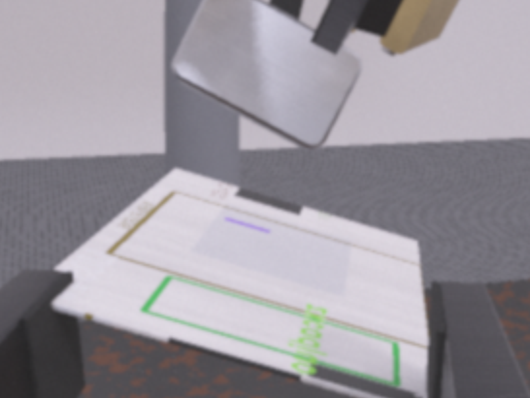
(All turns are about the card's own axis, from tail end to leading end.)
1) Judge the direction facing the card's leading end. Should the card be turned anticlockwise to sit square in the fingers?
no
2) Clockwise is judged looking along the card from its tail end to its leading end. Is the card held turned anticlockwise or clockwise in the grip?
clockwise
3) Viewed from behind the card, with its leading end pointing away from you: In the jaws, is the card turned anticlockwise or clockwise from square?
clockwise
